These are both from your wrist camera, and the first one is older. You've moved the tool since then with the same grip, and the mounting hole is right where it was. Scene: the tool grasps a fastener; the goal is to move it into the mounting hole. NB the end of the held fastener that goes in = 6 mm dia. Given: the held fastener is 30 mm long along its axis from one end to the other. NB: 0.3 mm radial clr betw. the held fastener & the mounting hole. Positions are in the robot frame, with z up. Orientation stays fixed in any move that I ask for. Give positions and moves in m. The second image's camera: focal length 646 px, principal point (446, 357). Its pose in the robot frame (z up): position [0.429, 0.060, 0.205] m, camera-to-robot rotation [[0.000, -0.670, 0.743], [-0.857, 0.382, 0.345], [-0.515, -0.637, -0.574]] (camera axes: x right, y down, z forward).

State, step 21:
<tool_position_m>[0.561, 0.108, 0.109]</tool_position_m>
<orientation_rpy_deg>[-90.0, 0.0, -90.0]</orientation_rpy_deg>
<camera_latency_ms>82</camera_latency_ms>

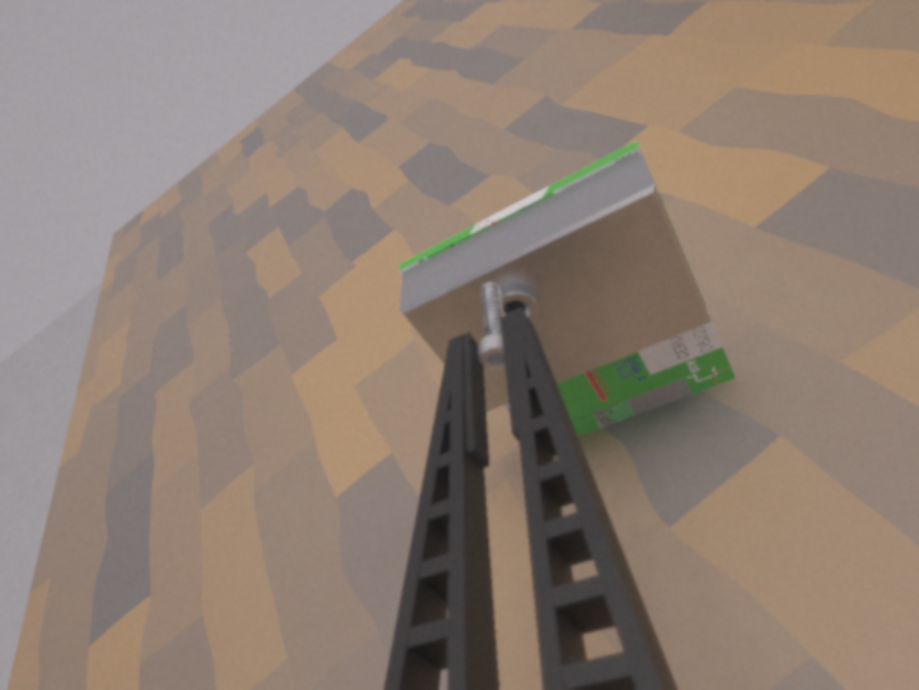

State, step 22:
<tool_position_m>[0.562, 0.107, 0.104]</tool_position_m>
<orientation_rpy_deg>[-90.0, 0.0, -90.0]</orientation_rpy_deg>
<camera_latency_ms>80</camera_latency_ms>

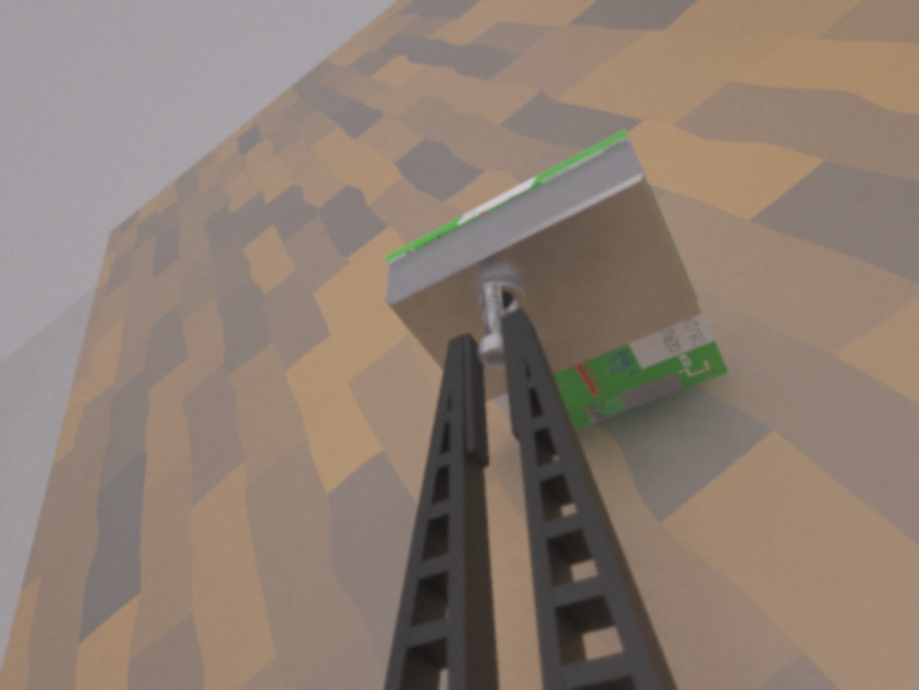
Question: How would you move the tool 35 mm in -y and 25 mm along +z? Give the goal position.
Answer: [0.562, 0.072, 0.129]
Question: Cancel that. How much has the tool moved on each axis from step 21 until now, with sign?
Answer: [0.001, -0.001, -0.005]
